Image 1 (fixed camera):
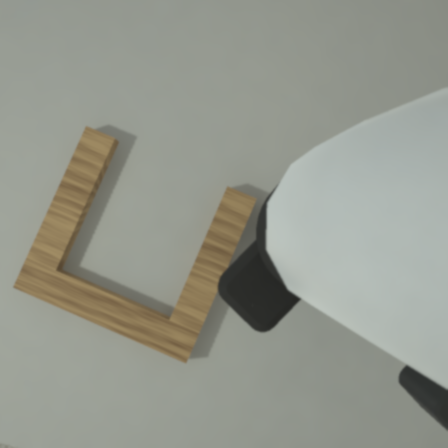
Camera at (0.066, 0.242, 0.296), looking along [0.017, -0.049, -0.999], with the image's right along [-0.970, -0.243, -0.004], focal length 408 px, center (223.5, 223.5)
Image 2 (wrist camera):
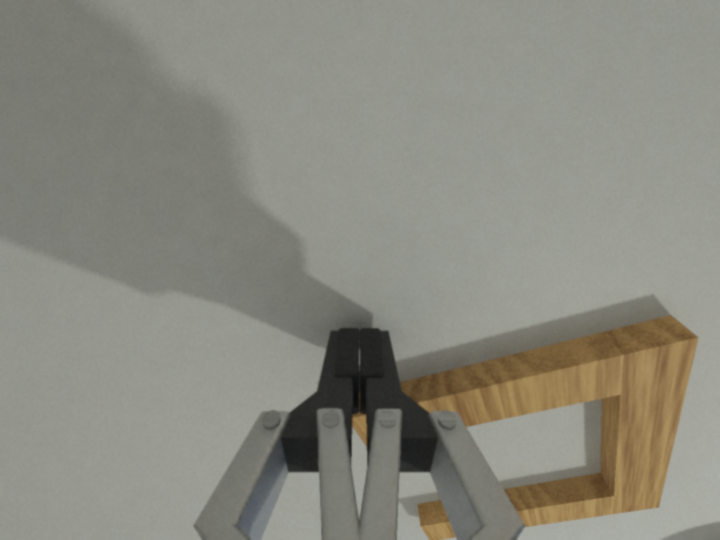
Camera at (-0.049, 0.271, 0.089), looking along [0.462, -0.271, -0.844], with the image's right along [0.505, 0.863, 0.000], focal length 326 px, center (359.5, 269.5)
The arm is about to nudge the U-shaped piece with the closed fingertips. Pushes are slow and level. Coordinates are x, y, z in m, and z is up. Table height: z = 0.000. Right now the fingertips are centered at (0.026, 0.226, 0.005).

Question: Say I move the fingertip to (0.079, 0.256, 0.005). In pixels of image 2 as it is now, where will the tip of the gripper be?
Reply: (485, 400)

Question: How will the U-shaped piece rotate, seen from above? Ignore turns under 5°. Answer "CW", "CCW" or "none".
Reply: none
